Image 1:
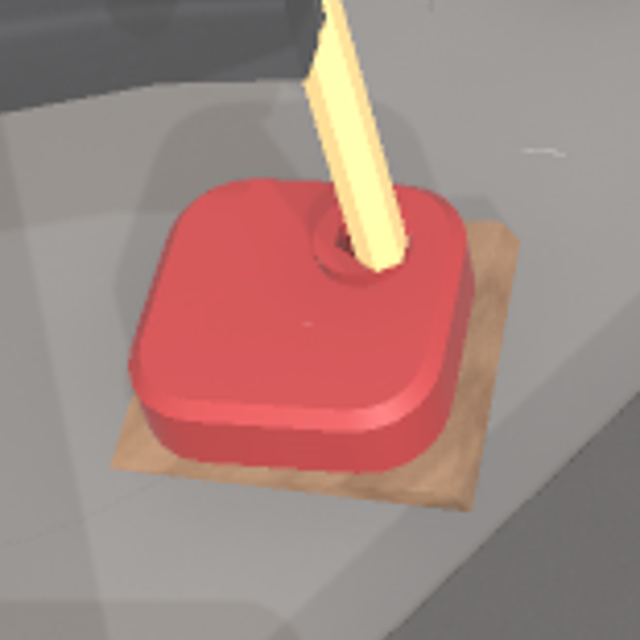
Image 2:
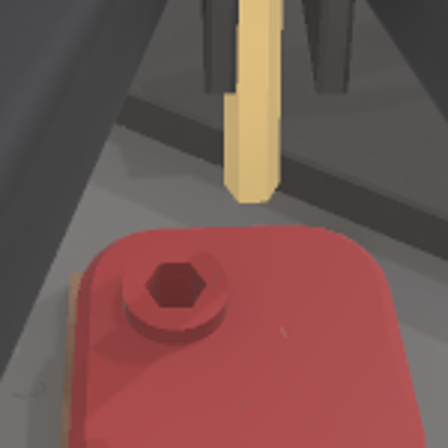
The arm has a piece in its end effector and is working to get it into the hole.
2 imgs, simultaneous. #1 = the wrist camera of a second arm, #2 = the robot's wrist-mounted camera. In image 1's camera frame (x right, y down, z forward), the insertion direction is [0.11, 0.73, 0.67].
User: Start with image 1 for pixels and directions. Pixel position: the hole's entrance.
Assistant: (361,235)

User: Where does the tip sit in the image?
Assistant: (383,252)

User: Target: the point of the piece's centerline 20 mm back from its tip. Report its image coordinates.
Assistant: (350,141)

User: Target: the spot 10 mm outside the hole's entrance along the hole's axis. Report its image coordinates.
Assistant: (348,185)

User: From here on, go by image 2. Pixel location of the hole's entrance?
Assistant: (175,284)

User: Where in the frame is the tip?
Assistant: (251,186)

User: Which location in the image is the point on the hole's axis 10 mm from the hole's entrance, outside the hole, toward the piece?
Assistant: (175,220)

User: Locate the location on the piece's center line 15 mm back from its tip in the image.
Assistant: (251,89)

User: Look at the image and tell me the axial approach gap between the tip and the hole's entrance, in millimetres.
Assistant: 9.0

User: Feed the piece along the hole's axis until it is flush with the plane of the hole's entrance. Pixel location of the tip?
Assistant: (249,242)

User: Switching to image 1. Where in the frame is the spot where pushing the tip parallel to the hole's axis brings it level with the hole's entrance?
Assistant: (394,297)

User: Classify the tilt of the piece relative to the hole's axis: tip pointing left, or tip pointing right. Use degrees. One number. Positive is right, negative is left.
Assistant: 1

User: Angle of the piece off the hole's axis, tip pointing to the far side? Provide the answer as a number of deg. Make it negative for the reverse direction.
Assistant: -2

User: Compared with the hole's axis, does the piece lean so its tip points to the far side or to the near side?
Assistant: Near side

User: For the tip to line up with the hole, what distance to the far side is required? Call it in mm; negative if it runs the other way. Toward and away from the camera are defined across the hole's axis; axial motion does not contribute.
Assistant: 10.8

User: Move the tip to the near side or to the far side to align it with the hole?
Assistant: Far side

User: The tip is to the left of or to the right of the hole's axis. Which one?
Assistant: Right

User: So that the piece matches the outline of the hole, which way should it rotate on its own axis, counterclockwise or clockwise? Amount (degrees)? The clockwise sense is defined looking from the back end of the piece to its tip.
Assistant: 2° counterclockwise
